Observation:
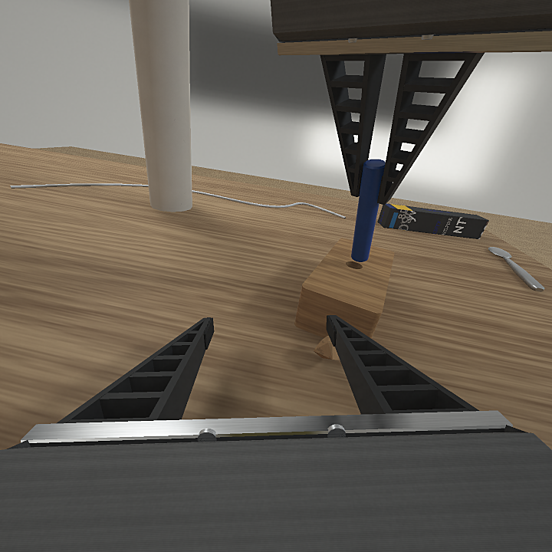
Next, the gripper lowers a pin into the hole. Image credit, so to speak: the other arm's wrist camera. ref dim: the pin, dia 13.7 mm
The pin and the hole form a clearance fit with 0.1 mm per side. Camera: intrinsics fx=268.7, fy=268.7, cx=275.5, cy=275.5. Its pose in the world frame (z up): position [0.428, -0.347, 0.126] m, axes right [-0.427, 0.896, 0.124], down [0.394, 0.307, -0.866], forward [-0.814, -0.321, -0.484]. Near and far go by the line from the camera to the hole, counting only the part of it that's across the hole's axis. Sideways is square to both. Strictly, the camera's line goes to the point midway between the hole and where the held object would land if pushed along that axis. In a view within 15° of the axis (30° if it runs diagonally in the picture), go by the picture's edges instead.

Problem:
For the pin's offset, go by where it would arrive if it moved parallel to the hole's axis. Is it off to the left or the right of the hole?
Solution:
right
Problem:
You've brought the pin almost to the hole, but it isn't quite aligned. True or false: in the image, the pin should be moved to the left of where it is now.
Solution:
True
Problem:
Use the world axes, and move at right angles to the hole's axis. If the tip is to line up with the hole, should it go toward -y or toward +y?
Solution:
-y
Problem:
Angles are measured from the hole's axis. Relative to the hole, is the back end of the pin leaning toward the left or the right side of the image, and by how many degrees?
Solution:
Toward the left side, 6 degrees
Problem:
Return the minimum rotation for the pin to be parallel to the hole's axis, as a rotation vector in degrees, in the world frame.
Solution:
[-4, -19, 0]
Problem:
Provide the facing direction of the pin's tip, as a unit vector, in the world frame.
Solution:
[-0.33, 0.07, -0.94]
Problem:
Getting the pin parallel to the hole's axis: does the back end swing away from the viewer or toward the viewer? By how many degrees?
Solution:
away, 19°
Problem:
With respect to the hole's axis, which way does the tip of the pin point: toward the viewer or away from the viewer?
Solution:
away
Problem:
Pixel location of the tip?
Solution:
(359, 257)
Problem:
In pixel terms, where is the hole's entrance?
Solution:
(354, 265)
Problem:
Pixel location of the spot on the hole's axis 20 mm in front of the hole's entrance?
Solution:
(360, 242)
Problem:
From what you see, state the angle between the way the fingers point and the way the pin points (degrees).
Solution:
0°
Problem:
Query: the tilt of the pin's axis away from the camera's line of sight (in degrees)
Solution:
50°
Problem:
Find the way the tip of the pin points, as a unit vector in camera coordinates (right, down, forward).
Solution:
[0.09, 0.71, 0.70]
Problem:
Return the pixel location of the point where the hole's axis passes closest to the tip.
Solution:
(356, 256)
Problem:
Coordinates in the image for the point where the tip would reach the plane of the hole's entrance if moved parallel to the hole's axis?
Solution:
(356, 266)
